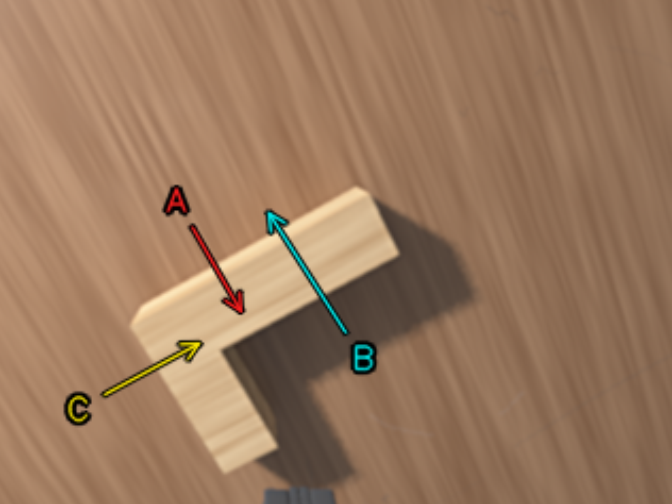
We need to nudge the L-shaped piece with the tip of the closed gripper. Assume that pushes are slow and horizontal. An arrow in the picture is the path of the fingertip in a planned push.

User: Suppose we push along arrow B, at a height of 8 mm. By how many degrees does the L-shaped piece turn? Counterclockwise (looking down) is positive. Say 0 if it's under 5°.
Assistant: 38
